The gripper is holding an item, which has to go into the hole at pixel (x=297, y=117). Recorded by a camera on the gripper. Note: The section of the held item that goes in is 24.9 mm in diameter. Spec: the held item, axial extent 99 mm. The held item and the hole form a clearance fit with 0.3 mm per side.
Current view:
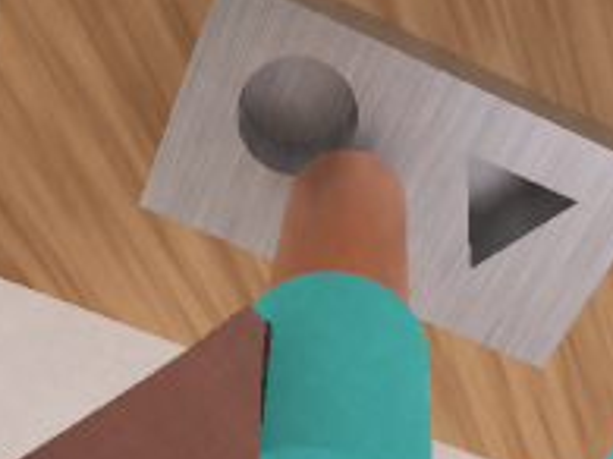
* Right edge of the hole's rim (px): (358, 119)
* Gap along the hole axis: 12 mm
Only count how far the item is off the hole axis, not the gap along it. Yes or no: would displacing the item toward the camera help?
Yes
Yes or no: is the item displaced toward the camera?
No
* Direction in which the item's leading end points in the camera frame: [0.06, -0.57, 0.82]
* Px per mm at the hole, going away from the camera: 4.7
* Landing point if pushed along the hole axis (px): (346, 185)
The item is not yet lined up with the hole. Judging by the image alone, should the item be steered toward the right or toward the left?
Toward the left
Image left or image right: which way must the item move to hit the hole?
Image left
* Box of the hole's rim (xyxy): [236, 55, 358, 176]
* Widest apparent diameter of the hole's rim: 122 px
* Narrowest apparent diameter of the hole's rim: 119 px
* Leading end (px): (346, 207)
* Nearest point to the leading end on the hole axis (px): (295, 136)
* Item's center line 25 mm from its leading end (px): (341, 262)
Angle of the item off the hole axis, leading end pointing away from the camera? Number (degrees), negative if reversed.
-2.0
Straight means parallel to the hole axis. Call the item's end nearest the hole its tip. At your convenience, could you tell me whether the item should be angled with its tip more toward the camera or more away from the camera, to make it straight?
Away
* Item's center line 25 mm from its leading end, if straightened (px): (348, 258)
